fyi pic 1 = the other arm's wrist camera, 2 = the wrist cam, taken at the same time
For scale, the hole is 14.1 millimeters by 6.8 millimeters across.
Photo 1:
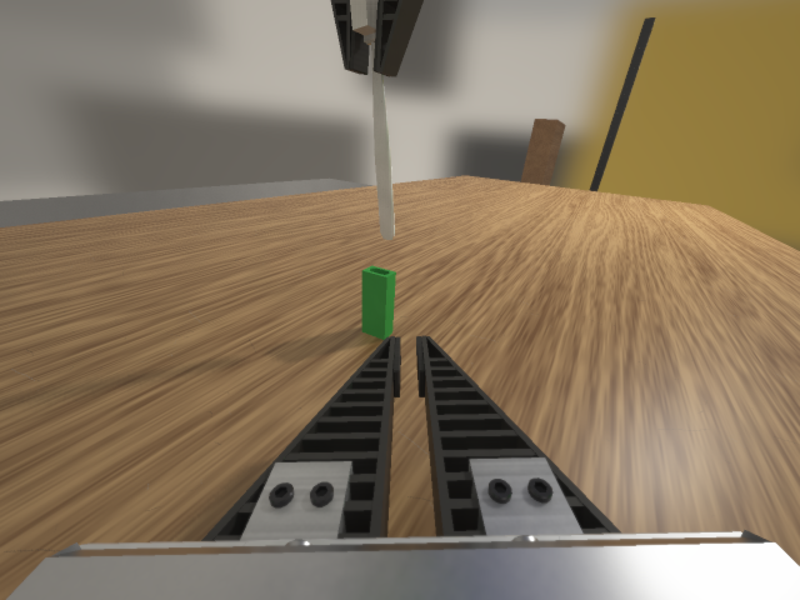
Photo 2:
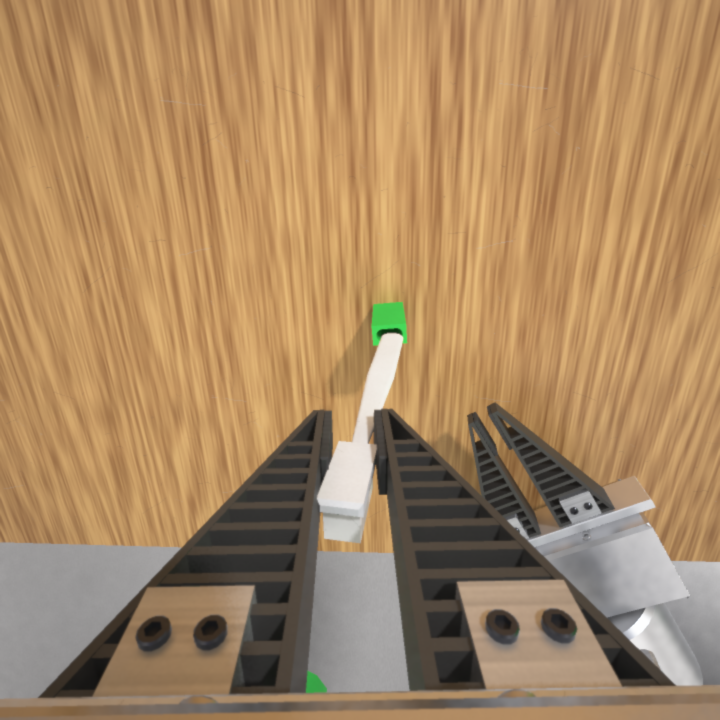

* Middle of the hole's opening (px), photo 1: (379, 271)
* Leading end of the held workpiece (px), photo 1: (388, 239)
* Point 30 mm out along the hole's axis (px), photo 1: (380, 223)
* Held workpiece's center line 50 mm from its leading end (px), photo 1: (382, 148)
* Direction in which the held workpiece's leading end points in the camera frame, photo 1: [0.04, 0.91, 0.41]
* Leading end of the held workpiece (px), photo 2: (393, 335)
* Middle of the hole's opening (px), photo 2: (389, 334)
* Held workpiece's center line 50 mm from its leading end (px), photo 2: (379, 378)
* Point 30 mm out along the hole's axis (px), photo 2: (390, 355)
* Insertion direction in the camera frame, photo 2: [0.07, -0.38, 0.92]
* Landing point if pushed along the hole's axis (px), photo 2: (392, 323)
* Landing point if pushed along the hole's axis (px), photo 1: (386, 269)
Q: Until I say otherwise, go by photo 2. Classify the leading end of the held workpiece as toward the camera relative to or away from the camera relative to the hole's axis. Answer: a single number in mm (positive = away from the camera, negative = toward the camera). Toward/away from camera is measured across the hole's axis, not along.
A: -6.1
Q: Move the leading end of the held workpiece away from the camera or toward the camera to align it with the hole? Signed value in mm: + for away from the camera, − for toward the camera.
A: 6.1
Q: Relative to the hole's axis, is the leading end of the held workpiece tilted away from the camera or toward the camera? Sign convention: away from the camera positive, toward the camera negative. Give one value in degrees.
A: -0.1
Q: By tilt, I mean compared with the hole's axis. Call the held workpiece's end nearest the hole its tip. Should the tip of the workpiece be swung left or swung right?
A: It should be swung left.
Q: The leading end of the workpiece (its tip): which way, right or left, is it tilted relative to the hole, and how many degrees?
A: Right, 6.9°
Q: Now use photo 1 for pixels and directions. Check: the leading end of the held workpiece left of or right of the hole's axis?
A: Right
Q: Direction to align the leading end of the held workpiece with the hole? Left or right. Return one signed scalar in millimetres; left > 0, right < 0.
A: 4.8
